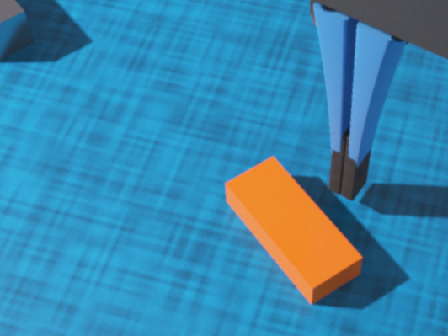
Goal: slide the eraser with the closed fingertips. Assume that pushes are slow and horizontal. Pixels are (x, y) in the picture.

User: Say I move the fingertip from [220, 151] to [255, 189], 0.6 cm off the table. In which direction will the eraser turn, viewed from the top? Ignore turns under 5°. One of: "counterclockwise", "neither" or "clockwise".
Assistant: neither
